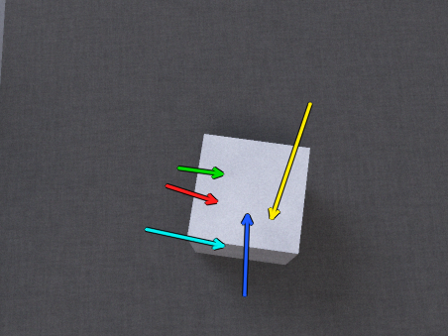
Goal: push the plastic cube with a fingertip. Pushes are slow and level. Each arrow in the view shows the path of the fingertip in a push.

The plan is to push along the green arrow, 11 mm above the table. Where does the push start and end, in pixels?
From [178, 168] to [221, 173]

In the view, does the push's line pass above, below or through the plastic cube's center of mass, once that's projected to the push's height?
Above it

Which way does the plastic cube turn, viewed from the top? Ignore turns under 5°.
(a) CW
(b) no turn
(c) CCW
a
